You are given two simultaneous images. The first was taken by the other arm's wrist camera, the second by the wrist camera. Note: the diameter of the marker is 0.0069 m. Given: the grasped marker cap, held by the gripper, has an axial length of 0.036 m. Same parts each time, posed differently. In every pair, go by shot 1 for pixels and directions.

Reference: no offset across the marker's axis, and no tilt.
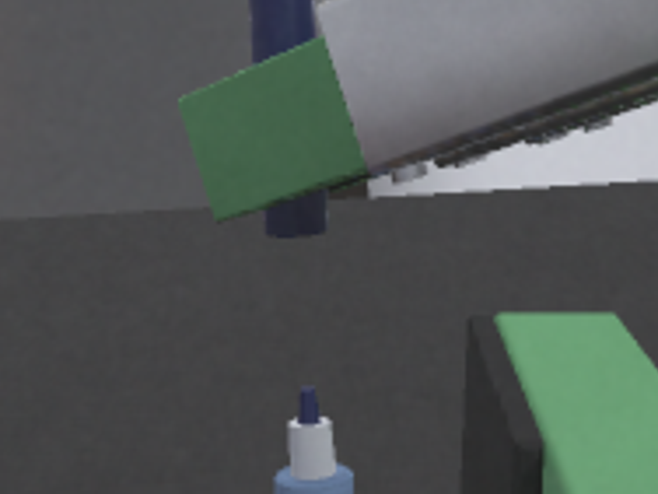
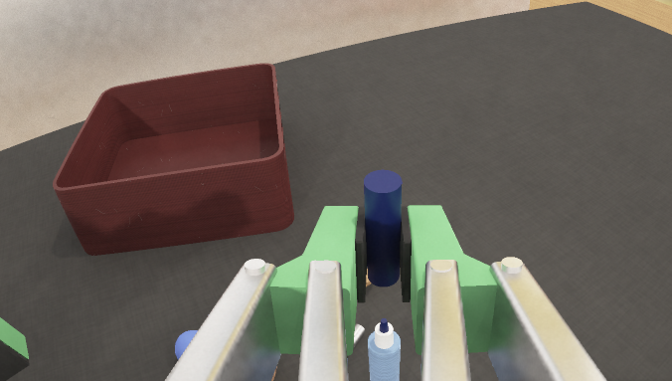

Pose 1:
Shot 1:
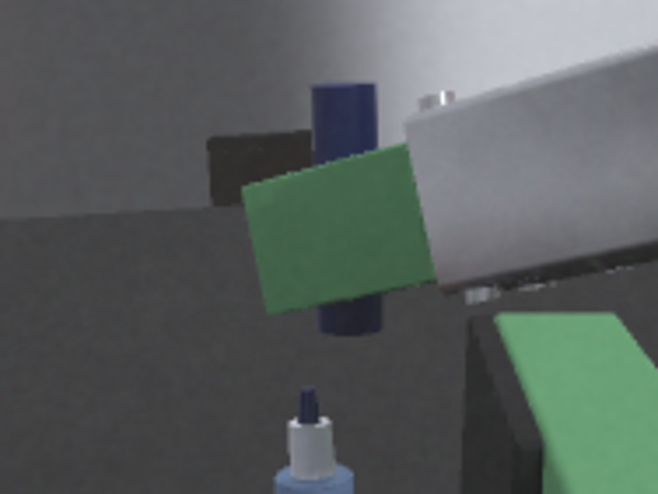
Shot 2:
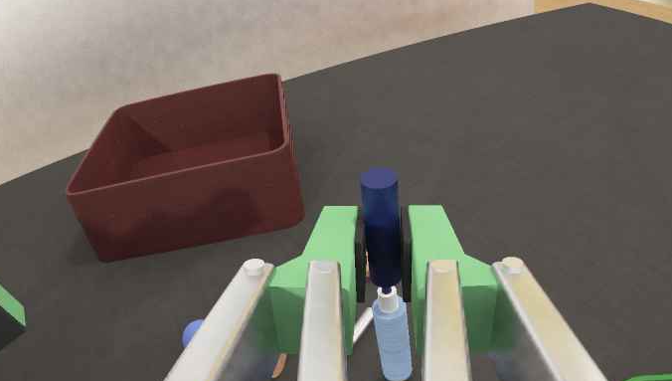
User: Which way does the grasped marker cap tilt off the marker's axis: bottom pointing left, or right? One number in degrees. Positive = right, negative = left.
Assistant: -2

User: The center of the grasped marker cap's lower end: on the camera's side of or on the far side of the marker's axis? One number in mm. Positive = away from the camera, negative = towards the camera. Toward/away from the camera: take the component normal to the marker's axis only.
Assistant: -3.6

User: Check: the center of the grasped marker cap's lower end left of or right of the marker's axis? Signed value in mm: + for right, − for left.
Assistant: 6.9
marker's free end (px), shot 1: x=307, y=388

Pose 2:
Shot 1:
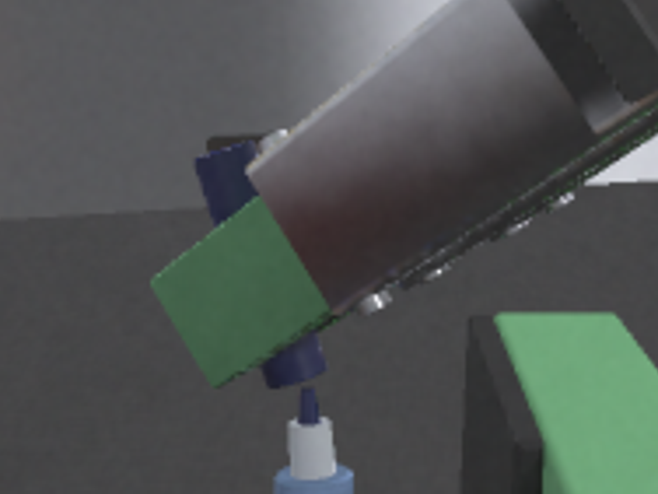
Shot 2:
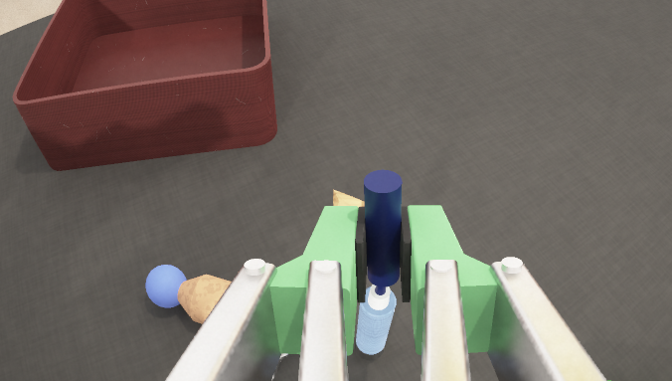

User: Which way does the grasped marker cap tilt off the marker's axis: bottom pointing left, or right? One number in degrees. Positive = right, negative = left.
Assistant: 14

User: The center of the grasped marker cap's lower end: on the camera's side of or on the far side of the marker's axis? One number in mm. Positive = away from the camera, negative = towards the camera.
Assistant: 1.5

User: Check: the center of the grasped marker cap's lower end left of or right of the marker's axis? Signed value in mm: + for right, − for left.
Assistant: -1.3
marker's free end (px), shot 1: x=307, y=388

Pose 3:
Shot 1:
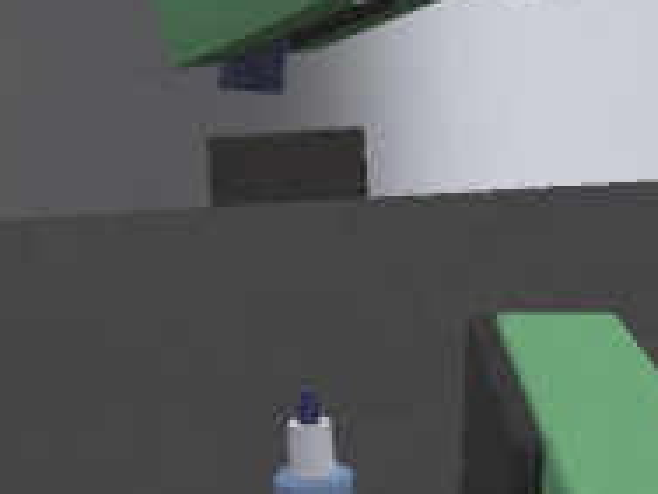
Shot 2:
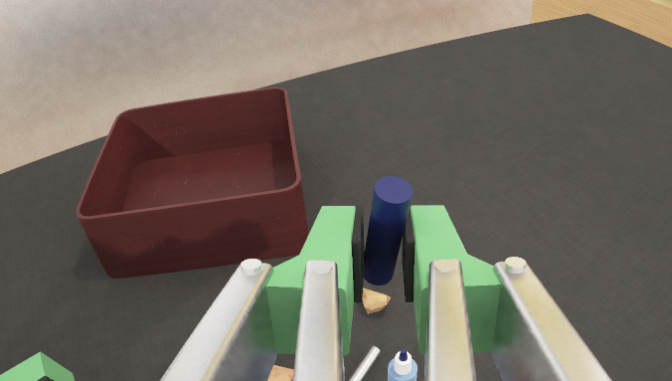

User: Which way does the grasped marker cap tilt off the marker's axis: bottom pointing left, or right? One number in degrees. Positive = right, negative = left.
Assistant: -9

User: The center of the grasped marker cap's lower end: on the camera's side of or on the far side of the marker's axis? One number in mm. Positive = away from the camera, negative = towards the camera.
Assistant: -7.4

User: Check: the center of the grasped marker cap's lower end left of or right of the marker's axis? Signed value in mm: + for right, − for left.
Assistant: -5.3
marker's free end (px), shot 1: x=307, y=388

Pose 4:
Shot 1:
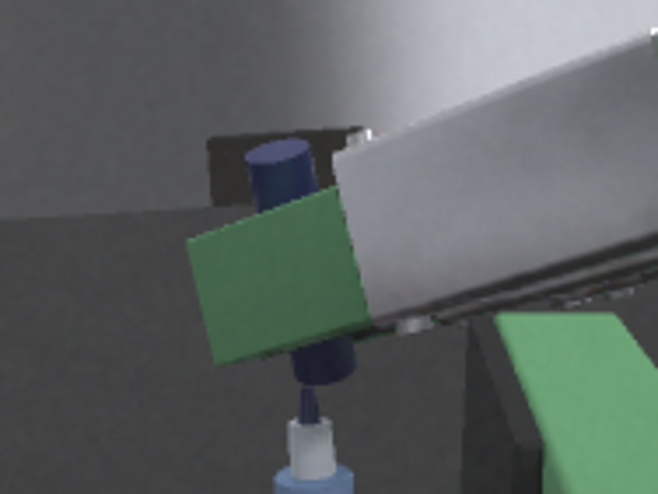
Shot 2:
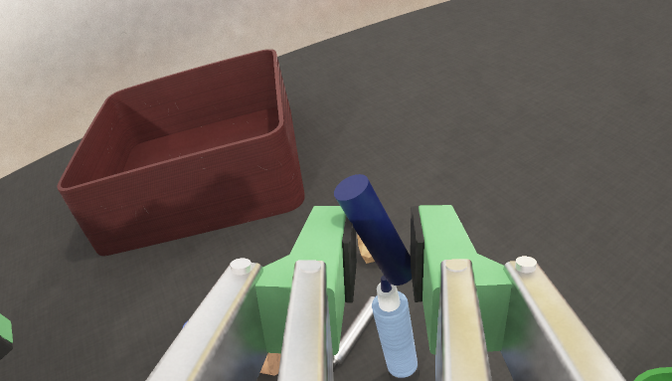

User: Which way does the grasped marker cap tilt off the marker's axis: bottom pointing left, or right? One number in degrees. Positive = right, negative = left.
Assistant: 8

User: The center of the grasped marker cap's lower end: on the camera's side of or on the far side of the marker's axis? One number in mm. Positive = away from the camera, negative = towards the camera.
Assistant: 4.5

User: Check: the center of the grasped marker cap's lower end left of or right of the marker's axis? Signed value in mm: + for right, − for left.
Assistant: 3.0
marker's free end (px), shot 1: x=307, y=388
